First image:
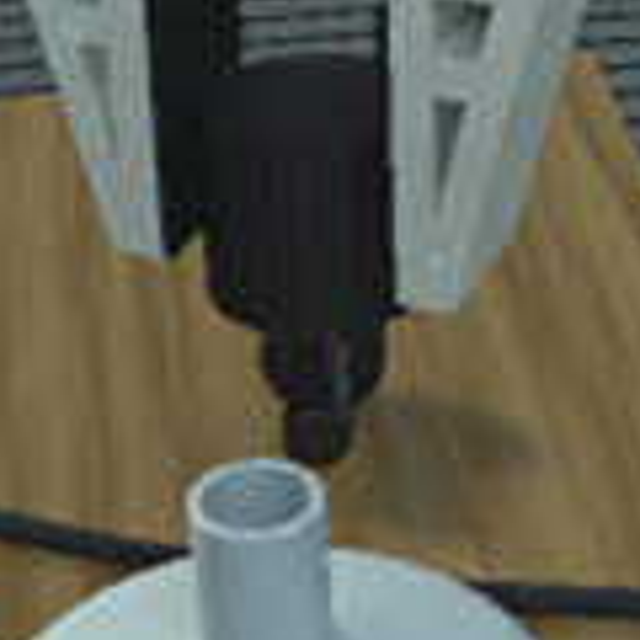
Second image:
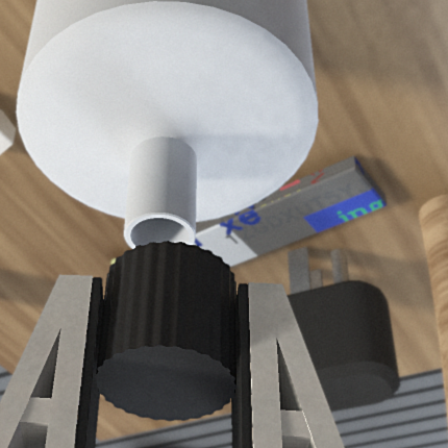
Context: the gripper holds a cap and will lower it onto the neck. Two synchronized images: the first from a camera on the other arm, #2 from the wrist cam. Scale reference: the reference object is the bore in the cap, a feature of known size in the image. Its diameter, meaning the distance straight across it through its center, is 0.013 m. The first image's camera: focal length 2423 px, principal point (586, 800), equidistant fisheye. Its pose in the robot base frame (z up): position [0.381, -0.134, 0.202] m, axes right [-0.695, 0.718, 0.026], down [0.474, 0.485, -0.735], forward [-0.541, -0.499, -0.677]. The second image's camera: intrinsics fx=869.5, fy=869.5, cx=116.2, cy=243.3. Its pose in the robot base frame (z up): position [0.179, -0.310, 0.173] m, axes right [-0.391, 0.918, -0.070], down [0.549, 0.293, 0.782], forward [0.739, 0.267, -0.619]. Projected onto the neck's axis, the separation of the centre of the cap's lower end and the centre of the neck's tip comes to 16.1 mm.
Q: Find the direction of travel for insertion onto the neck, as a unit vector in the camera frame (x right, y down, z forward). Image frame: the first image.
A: [-0.03, 0.74, 0.68]
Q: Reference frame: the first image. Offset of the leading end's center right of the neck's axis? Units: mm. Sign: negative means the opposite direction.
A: 6
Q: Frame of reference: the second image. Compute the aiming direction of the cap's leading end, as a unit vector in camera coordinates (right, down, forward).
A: [0.09, -0.76, 0.65]
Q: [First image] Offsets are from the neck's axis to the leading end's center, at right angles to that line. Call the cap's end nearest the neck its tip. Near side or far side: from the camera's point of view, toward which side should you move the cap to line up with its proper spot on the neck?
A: Near side
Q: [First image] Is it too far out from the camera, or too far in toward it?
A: Too far out from the camera, 7 mm.
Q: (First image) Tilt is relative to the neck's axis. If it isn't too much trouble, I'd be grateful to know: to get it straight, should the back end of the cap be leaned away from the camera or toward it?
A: Toward
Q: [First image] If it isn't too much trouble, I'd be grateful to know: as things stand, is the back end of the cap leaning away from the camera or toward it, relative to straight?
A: Away
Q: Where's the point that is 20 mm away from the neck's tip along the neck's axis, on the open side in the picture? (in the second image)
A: (154, 341)
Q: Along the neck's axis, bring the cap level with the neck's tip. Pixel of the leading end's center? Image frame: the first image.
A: (325, 443)
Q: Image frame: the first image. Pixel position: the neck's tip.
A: (256, 497)
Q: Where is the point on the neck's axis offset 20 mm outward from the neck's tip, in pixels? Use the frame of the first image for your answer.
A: (242, 292)
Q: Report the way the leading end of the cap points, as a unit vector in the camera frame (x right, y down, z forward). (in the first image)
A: [-0.02, 0.76, 0.65]
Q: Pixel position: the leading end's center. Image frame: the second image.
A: (171, 283)
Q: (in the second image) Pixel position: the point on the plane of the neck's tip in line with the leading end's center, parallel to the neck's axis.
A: (174, 198)
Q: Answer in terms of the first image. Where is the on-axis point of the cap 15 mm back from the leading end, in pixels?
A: (312, 118)
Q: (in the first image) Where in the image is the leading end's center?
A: (318, 283)
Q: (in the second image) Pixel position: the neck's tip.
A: (159, 236)
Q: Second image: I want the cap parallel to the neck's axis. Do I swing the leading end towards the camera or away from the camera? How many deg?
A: towards, 2 degrees
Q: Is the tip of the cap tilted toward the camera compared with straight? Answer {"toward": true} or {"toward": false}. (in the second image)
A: {"toward": false}
